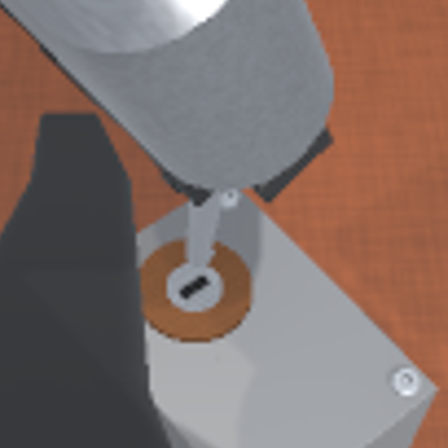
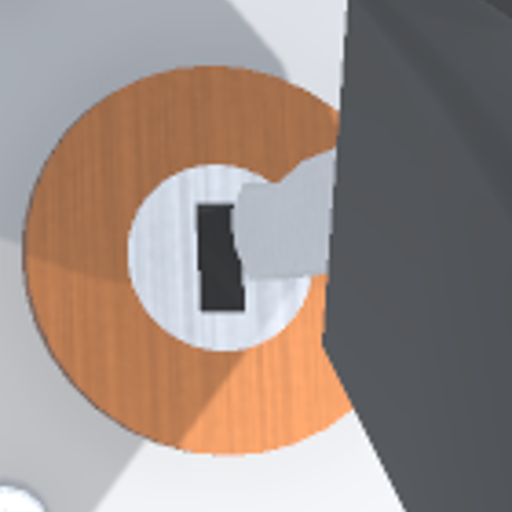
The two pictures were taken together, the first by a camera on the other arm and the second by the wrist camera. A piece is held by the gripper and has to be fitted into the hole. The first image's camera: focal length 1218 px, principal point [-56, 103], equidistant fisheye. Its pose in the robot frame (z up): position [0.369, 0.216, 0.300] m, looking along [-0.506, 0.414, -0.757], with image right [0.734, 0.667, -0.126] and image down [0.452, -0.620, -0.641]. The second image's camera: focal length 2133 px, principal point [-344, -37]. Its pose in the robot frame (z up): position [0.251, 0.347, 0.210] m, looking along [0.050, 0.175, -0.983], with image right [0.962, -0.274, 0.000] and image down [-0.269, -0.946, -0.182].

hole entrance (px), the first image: [194, 287]
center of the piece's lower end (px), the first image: [201, 261]
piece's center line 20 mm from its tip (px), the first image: [205, 211]
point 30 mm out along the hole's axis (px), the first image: [200, 213]
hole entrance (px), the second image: [220, 257]
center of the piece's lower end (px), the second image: [252, 226]
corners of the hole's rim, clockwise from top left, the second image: [195, 203], [239, 203], [245, 311], [200, 311]
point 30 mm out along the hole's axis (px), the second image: [355, 233]
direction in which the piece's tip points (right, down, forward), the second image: [0.00, 0.18, 0.98]
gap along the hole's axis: 9.3 mm
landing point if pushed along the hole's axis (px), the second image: [217, 234]
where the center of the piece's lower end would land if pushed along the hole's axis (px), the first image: [199, 283]

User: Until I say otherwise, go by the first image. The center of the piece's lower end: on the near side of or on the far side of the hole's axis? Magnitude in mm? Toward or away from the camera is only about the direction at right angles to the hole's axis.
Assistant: far side, 1.2 mm

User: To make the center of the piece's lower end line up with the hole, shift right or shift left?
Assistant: left

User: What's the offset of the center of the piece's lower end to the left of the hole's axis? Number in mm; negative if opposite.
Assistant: -1.1

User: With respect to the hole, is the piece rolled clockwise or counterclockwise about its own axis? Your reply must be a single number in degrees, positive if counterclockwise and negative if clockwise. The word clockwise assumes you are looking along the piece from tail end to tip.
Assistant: 0
